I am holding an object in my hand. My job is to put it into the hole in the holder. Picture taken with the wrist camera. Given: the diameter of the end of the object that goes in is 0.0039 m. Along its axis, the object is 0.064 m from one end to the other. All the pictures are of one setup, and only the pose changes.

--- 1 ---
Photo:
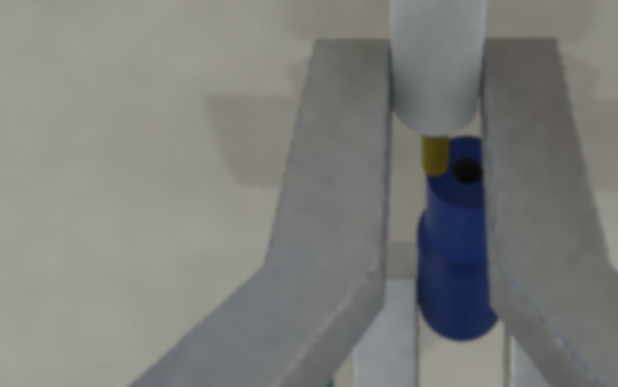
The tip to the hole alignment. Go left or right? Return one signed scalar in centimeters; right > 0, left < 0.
0.5

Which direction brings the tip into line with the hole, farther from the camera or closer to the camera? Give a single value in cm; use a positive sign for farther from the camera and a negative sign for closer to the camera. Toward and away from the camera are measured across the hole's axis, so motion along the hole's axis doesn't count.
-0.1

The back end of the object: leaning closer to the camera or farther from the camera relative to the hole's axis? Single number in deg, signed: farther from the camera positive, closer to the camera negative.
2

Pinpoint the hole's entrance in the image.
(467,170)

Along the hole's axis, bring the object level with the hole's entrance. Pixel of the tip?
(434,166)

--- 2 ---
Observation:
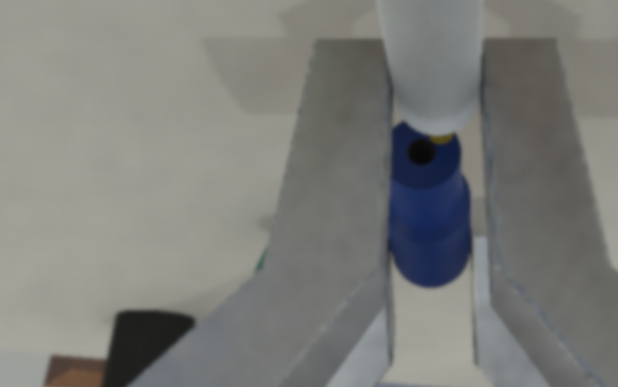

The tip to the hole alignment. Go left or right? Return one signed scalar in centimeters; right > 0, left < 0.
-0.3

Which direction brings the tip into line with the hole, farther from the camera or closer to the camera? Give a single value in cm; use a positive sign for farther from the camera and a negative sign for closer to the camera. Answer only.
-0.1

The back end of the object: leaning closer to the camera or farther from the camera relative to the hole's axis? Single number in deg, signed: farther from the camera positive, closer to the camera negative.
-8

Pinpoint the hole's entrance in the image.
(421,151)

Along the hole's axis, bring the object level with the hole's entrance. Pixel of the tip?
(441,142)

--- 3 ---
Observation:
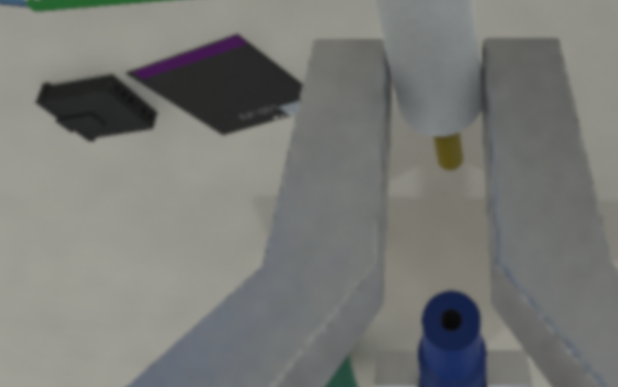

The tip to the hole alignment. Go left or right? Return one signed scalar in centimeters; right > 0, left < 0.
-0.1

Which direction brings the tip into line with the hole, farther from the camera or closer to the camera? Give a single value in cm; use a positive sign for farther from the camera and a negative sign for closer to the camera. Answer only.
0.3

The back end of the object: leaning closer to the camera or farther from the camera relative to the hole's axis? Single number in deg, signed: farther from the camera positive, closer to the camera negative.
0

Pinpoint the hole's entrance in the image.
(451,320)

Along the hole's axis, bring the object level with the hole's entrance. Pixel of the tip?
(454,335)

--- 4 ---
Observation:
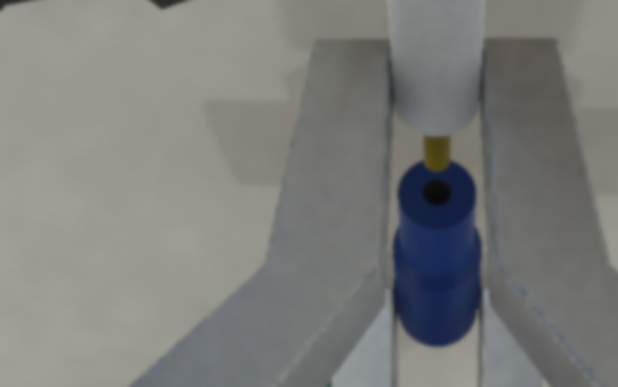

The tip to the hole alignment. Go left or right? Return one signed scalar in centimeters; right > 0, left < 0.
0.0

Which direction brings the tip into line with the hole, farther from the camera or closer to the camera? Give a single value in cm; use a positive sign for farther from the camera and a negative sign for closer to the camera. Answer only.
0.0

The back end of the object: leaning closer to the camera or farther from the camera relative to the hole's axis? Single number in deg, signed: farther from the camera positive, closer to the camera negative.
0

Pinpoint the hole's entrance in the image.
(437,192)

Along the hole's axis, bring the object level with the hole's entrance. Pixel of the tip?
(437,192)
